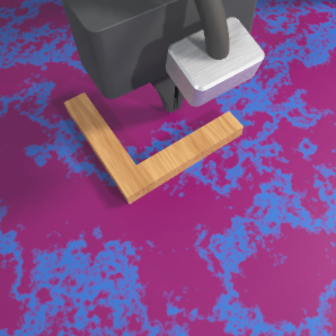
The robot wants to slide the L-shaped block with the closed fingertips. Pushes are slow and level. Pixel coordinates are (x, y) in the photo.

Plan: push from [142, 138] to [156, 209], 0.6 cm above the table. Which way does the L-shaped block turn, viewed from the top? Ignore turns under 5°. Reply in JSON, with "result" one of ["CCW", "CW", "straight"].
{"result": "straight"}
